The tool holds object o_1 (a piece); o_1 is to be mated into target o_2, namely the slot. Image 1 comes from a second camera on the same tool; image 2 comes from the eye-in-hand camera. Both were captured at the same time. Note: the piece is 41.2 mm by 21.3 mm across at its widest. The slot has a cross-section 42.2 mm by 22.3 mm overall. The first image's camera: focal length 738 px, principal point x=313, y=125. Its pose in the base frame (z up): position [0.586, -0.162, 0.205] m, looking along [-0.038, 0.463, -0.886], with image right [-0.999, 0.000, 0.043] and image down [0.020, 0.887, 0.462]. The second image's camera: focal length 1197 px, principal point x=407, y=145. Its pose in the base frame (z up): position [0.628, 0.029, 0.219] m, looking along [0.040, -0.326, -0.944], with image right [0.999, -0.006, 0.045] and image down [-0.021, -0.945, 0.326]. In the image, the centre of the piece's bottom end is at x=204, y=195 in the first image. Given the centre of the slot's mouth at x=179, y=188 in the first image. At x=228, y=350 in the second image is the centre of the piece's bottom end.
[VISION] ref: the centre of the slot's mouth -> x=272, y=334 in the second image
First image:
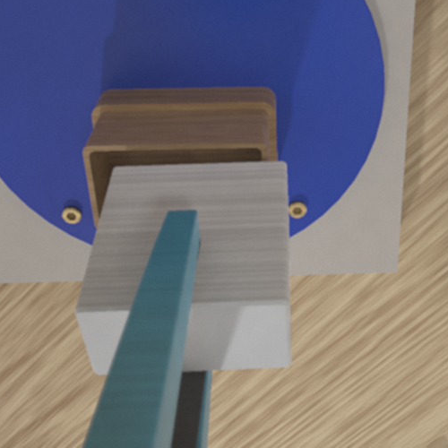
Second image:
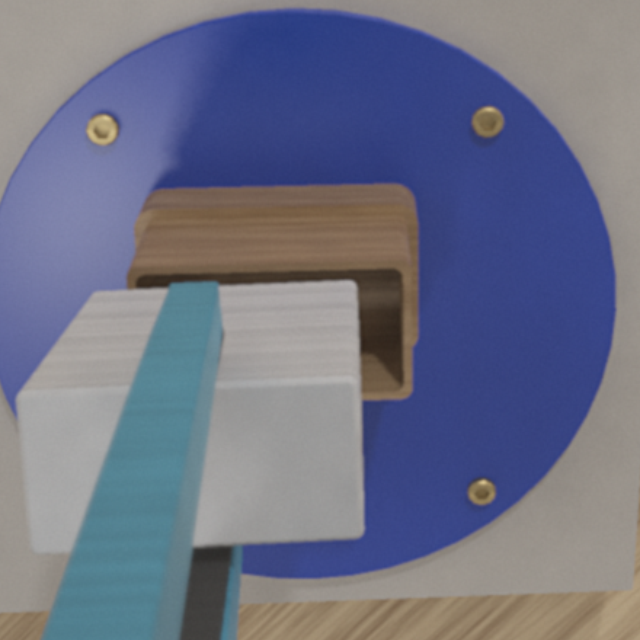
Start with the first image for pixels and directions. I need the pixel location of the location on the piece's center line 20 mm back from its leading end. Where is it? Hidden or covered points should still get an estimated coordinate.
x=197, y=255
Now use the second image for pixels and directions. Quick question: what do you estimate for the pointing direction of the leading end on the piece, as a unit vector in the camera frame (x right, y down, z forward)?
[-0.05, -0.17, 0.99]
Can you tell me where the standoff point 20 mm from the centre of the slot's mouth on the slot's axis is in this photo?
x=263, y=400
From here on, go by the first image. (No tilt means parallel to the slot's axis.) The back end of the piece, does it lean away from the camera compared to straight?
Yes
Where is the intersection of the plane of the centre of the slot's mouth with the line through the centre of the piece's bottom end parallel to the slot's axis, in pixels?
x=205, y=186
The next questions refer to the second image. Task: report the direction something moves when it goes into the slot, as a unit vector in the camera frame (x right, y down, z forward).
[-0.04, -0.33, 0.94]
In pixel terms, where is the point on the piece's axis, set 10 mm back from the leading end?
x=221, y=372
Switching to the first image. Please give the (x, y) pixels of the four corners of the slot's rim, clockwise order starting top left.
x=88, y=151, x=261, y=147, x=264, y=222, x=100, y=226
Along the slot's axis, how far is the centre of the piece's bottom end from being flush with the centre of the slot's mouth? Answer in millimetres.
4 mm
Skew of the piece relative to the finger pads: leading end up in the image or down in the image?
up
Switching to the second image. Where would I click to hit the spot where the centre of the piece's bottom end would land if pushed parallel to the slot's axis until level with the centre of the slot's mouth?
x=230, y=337
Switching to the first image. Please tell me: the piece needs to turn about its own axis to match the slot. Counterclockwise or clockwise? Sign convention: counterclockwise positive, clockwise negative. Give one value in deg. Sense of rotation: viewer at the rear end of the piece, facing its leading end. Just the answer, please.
-1.0
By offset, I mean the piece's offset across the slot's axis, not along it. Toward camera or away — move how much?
2 mm away from the camera.
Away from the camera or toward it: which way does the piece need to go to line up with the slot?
away
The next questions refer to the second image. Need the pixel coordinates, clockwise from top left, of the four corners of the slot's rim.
x=134, y=274, x=403, y=268, x=404, y=391, x=145, y=399
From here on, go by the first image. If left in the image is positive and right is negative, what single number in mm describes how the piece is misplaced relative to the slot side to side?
-6 mm
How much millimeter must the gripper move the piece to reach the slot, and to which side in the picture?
6 mm to the left
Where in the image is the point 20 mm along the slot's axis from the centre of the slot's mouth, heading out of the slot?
x=168, y=235
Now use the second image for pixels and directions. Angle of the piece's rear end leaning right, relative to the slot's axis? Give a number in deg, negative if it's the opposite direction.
-1.7
